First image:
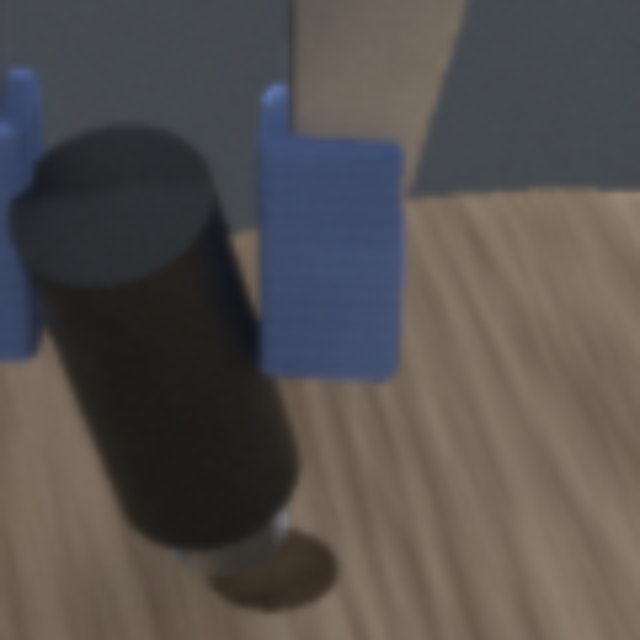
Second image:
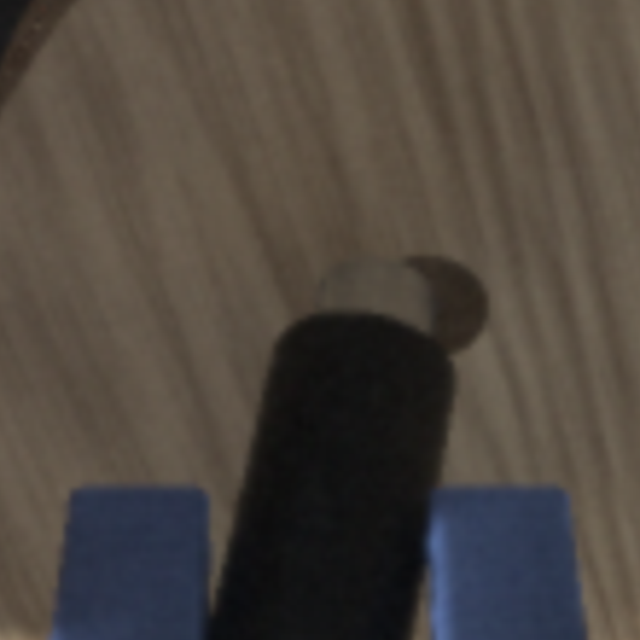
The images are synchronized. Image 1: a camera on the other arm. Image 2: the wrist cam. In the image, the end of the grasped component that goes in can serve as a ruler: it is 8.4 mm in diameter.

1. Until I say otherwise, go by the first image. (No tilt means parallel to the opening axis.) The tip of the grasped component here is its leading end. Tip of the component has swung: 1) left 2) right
2

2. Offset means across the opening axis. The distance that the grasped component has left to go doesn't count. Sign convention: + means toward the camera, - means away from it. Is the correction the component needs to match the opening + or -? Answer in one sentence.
The correction is +.

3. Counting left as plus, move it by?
-3.0 mm

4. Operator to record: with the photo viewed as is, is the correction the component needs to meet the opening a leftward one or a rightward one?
Rightward

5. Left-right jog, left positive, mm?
-3.0 mm

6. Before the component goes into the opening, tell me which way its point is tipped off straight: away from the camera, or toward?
Away
